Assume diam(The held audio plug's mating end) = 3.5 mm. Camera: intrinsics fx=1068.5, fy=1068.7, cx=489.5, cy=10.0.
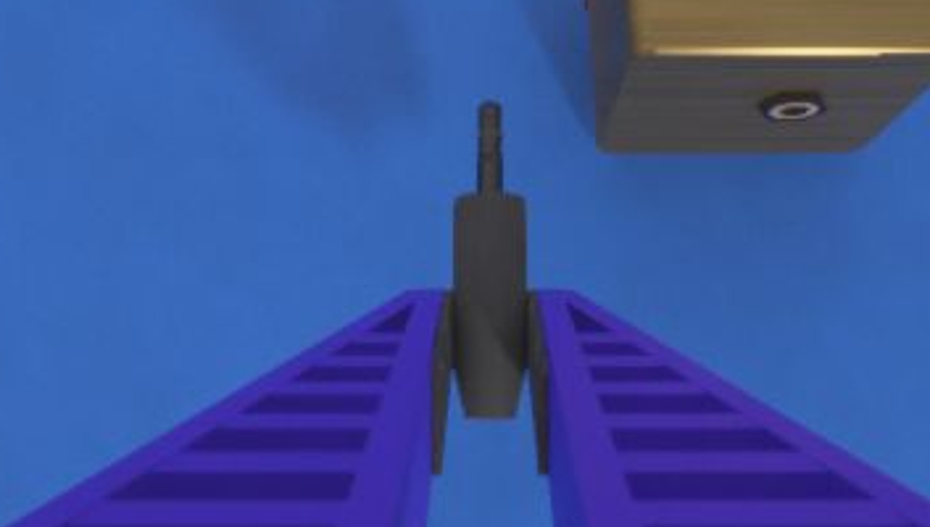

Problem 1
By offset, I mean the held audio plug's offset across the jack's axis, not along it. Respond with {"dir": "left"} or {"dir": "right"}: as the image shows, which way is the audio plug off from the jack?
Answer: {"dir": "left"}
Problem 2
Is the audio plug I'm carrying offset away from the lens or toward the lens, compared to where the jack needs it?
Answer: It's offset toward the lens.
